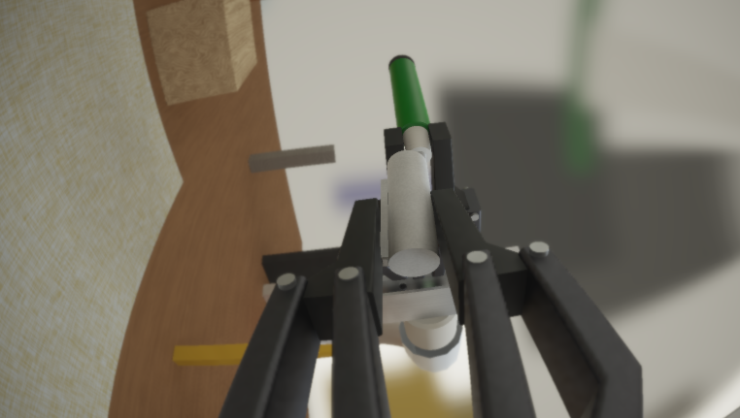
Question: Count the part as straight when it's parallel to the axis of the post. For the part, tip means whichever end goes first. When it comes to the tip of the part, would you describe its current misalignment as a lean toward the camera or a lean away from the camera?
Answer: Away

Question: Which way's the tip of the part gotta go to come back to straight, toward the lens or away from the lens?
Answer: Toward

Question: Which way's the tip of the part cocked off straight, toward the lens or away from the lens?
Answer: Away

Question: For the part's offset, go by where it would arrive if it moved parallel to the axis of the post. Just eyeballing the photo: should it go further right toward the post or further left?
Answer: It should go further right.

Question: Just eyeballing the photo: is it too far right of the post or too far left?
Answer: It's too far left.

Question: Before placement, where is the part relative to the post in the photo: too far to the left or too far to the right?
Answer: It's too far to the left.

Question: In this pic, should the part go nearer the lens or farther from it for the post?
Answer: Farther

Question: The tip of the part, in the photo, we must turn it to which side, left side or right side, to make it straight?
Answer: left

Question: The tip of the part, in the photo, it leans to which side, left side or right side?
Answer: right
